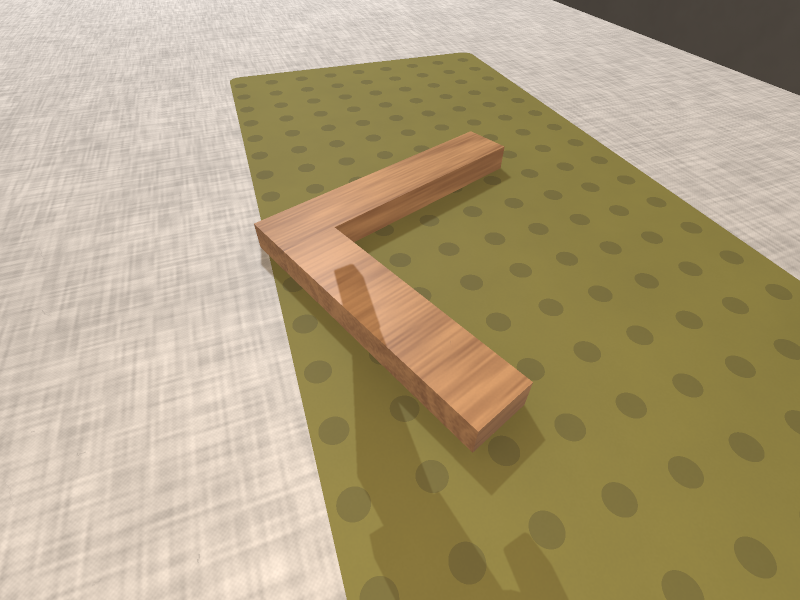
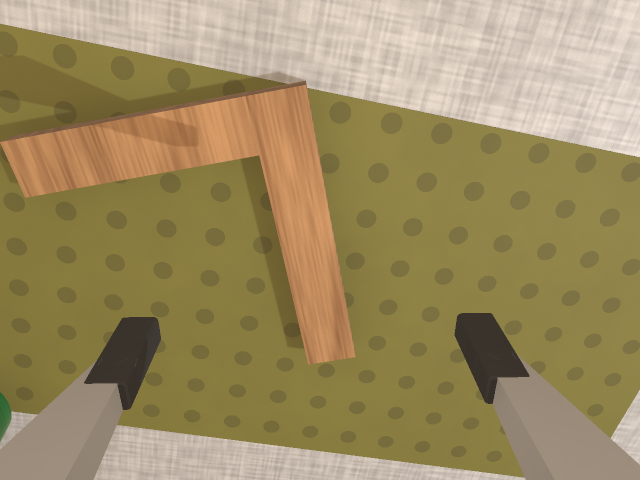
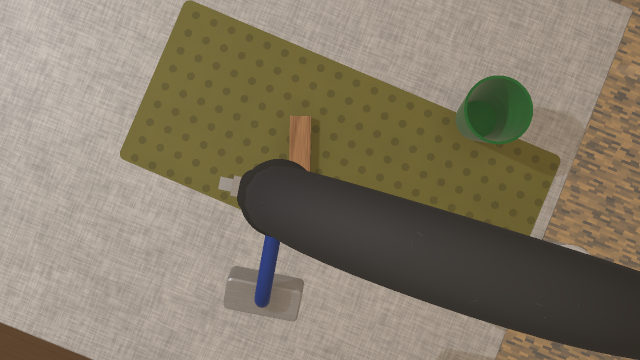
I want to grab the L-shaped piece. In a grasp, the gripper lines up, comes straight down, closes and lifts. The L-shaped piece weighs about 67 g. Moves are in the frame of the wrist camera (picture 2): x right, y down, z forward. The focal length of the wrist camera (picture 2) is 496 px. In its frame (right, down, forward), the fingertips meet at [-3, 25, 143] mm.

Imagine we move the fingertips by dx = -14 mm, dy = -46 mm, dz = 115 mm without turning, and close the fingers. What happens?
It's held firmly, and lifts cleanly.
